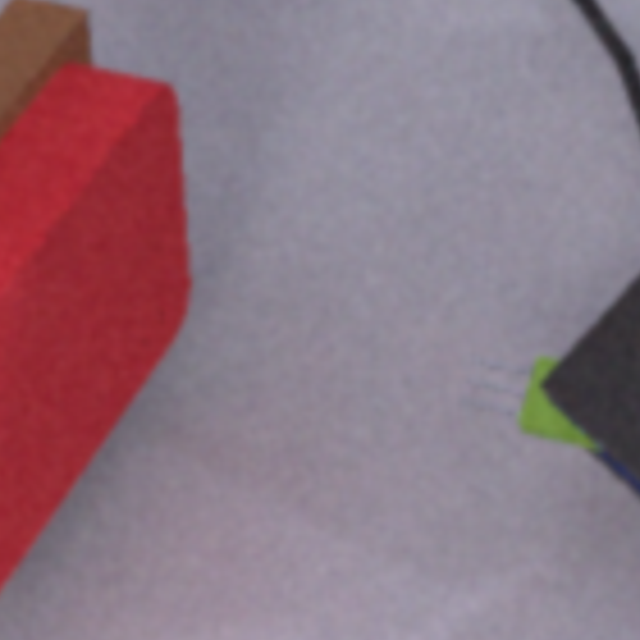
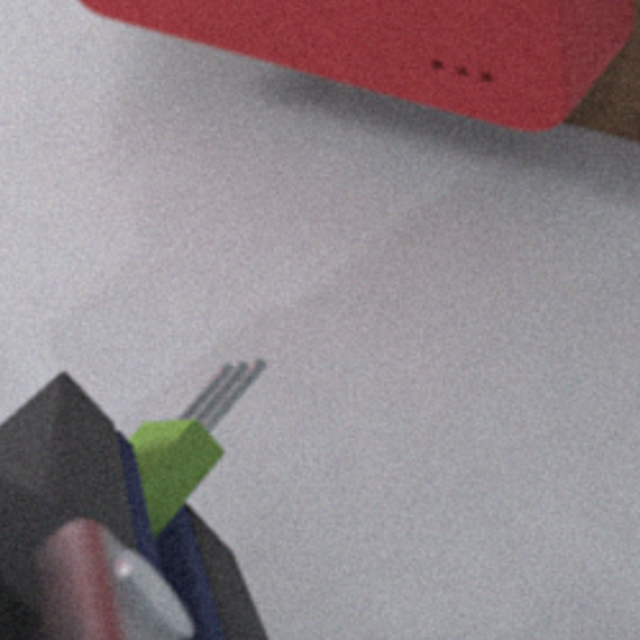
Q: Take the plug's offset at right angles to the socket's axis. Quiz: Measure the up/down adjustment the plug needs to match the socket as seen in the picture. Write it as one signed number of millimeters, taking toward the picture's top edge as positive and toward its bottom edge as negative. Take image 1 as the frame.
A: -2.1 mm
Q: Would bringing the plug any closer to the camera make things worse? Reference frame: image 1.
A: No
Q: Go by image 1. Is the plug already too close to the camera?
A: No
